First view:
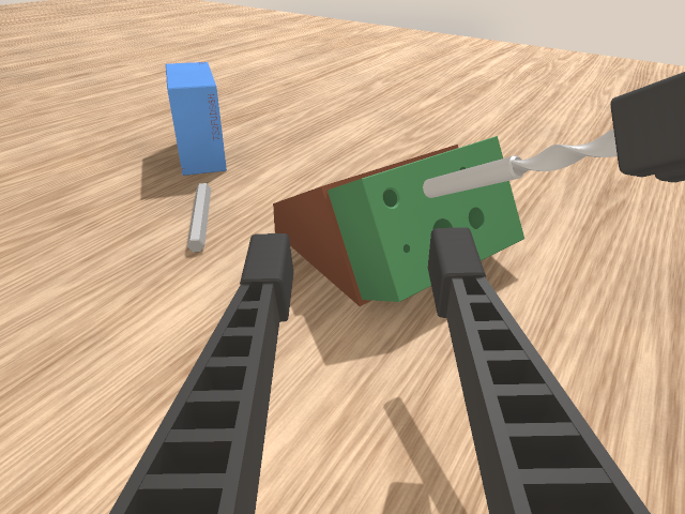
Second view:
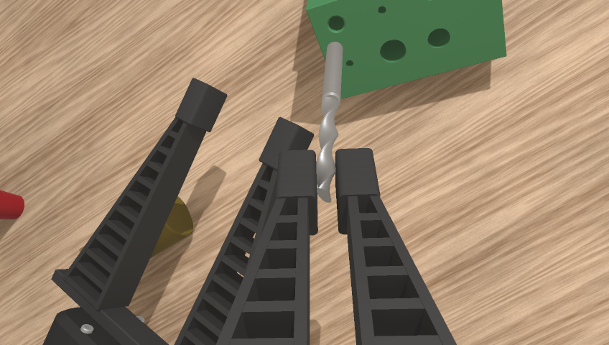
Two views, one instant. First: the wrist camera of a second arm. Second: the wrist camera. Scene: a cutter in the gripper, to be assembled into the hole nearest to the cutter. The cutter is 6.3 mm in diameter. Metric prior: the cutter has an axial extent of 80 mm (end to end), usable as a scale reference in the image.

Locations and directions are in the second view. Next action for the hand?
It's lined up and straight, so push it straight in.
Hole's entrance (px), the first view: (391, 198)
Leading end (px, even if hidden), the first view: (429, 188)
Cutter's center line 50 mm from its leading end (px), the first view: (565, 154)
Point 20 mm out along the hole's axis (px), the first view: (427, 189)
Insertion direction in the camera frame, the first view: [-0.51, 0.05, 0.86]
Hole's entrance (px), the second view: (336, 24)
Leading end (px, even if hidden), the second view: (334, 48)
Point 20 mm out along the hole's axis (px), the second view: (334, 47)
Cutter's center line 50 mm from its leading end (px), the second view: (329, 126)
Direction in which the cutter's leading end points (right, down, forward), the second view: [0.08, -0.69, 0.72]
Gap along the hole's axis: 21 mm
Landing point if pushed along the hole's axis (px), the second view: (336, 24)
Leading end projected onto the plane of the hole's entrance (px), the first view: (391, 198)
